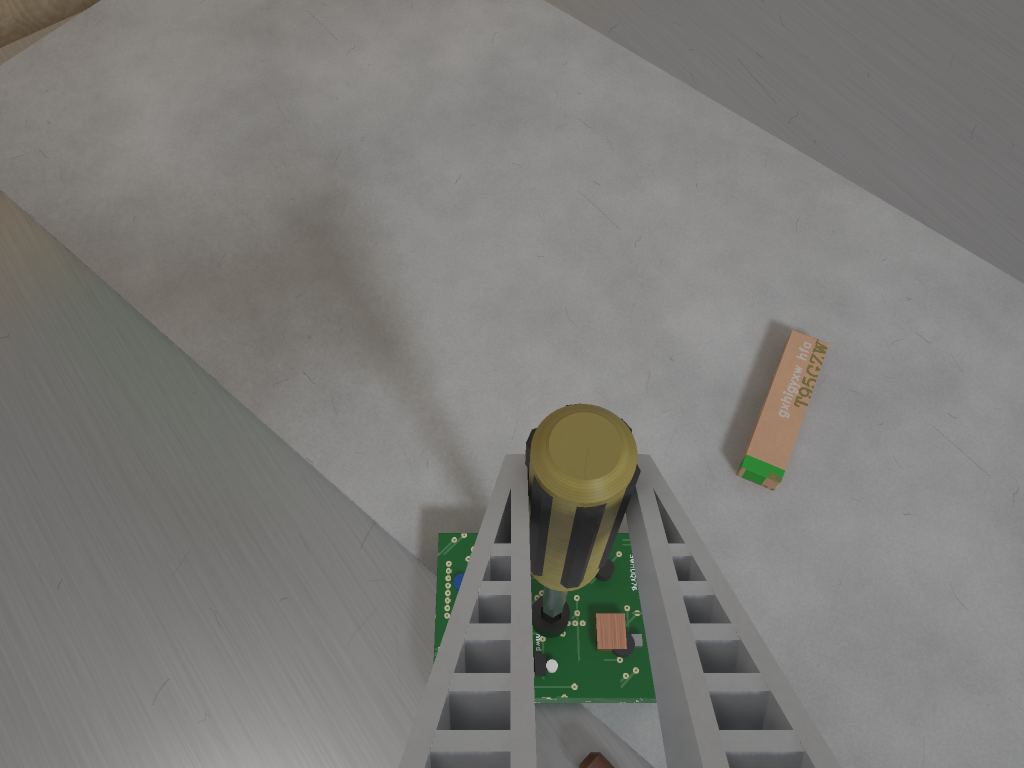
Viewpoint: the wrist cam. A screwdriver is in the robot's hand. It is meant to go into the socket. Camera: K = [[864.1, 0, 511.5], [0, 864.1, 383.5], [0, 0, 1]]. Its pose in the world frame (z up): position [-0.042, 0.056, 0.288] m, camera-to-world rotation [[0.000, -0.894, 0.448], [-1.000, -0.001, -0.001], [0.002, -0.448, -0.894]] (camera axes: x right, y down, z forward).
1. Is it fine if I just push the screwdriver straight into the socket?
Yes. It's lined up and straight, so guide it straight in.
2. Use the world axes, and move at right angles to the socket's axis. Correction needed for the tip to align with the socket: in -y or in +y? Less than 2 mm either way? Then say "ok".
ok
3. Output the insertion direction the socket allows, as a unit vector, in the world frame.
[0.00, 0.00, -1.00]
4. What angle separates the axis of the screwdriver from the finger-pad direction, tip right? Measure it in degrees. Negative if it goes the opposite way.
0
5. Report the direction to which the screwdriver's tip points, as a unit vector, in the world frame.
[0.00, 0.00, -1.00]
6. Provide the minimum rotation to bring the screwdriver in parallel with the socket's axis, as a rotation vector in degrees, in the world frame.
[0, 0, 0]
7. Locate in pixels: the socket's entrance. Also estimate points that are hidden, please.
[550, 612]
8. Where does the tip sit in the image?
[552, 606]
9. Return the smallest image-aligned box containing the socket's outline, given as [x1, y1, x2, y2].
[541, 602, 560, 623]
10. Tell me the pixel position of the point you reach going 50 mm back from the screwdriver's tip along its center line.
[561, 561]
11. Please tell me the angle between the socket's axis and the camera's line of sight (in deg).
12°
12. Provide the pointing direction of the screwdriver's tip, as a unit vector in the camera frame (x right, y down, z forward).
[0.00, 0.45, 0.89]
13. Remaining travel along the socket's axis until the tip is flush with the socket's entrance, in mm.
Unclear when looking along the axis: about 2 to 30 mm. A side view would help.
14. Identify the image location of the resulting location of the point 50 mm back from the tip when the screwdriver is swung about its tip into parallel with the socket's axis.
[561, 561]
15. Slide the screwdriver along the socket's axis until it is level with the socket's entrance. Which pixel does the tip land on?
[551, 612]
